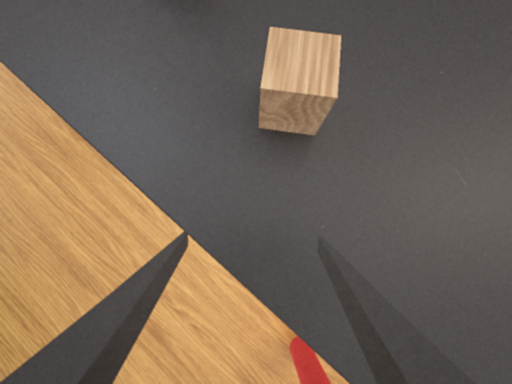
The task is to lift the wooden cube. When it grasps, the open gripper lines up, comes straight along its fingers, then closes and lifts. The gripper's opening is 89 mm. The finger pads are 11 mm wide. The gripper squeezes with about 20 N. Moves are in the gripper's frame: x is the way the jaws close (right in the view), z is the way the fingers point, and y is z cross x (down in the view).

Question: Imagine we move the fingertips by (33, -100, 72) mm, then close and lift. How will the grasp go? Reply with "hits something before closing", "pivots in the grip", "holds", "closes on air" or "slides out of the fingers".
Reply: holds
